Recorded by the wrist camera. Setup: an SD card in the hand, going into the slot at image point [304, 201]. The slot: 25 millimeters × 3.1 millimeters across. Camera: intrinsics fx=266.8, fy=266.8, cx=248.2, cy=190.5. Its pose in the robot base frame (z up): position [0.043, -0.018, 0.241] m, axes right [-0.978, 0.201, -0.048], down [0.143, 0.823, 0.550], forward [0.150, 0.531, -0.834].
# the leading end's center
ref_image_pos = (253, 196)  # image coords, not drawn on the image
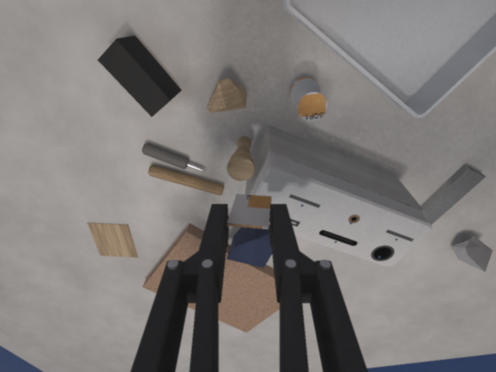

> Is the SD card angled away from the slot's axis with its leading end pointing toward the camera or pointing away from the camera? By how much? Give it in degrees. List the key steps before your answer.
Leading end at (253, 196)
30 mm back along its center line: (247, 224)
If it were straight, that would be at (252, 225)
The difference has a component of 1.4 px toward the camera
At about 1.33 px/mm, that's 1.4 / 1.33 = 1.1 mm
Its tail end leans asin(1.1 / 30) = 2° that way, so its leading end points away from the camera
Answer: 2° away
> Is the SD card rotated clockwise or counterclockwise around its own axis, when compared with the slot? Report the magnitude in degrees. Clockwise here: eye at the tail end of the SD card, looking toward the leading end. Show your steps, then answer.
Across its leading end, its midline runs from (236, 194) to (271, 197)
Matched to the slot, that would run from (237, 189) to (270, 202)
So it's rolled about 22° counterclockwise
Answer: 22° counterclockwise
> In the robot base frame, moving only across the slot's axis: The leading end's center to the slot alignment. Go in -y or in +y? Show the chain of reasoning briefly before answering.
Move right ≈ 35.3 mm, along [-1.00, 0.06, 0.00]
Move away from the camera ≈ 18.4 mm, along [0.06, 1.00, 0.00]
y: 35.3 × 0.06 + 18.4 × 1.0 = 20.5 mm
Answer: +y
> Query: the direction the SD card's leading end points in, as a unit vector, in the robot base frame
[-0.08, 0.04, -1.00]
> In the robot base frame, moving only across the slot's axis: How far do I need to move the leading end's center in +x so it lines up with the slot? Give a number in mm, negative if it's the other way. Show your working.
Move right ≈ 35.3 mm, along [-1.00, 0.06, 0.00]
Move away from the camera ≈ 18.4 mm, along [0.06, 1.00, 0.00]
x: 35.3 × -1.0 + 18.4 × 0.06 = -34.2 mm
Answer: -34.2
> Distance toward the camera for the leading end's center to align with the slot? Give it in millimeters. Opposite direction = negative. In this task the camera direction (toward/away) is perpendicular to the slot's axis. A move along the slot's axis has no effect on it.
-18.4
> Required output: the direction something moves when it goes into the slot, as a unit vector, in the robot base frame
[0.00, 0.00, -1.00]
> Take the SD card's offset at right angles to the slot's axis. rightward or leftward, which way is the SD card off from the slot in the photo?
leftward
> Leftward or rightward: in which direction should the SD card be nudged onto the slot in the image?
Rightward
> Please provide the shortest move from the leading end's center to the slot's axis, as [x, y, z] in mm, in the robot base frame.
[-34.1, 20.6, 0.0]
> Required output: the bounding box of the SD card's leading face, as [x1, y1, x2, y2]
[236, 193, 271, 198]
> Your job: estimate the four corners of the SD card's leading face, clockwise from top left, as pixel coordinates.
(236, 193), (271, 196), (271, 198), (236, 196)
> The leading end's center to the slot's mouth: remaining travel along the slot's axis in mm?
14.6 mm
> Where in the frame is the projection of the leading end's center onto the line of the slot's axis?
(307, 213)
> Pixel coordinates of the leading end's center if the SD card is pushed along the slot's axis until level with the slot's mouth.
(254, 184)
